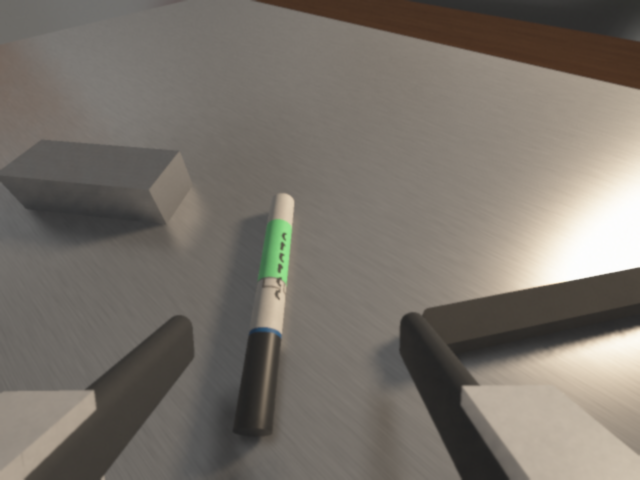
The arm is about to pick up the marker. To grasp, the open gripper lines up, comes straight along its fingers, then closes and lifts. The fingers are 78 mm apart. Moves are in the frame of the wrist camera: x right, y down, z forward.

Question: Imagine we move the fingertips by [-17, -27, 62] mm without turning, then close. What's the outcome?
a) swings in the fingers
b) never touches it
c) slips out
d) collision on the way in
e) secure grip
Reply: e

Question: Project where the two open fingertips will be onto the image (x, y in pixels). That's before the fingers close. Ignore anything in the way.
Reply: [206, 259] and [342, 257]

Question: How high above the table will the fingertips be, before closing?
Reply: 12 mm
